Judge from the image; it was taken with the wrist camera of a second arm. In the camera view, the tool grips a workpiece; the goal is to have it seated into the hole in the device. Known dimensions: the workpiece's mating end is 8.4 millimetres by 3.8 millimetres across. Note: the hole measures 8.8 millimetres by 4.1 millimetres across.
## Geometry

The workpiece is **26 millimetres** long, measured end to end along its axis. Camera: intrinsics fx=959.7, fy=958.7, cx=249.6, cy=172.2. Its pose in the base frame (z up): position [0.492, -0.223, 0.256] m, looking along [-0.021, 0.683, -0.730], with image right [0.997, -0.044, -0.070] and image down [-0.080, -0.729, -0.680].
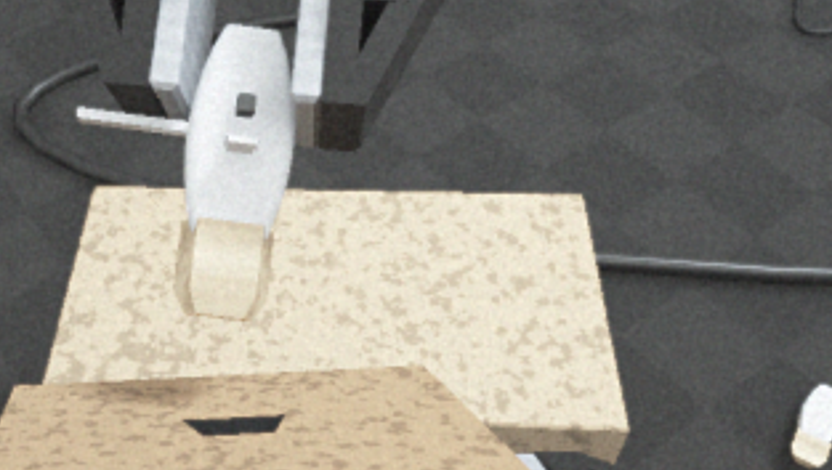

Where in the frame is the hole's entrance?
(236, 425)
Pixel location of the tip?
(218, 317)
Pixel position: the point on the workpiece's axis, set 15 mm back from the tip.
(238, 147)
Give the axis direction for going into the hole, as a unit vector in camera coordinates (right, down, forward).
[0.02, 1.00, 0.09]
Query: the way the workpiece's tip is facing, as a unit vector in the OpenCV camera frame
[-0.11, 0.97, -0.21]
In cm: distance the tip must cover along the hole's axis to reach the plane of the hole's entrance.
0.81 cm
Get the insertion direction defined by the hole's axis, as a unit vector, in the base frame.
[-0.06, -0.67, -0.74]
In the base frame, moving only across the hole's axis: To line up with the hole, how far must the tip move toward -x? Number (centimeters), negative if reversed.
-0.15
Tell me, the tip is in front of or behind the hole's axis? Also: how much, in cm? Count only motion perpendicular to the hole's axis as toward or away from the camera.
0.43 cm behind
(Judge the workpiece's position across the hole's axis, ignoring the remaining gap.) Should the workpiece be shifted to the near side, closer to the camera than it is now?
Yes
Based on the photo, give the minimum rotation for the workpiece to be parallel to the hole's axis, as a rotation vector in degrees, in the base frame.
[17, -6, 4]
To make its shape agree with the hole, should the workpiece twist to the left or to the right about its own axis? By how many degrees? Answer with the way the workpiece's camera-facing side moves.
2 degrees right
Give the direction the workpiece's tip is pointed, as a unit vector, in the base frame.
[-0.18, -0.85, -0.50]
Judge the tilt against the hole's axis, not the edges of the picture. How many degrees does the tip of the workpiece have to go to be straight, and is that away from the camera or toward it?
17°, away from the camera
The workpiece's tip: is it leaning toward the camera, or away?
toward
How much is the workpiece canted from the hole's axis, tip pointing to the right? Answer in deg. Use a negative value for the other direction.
-8
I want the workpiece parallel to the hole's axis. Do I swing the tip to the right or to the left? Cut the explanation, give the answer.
Right
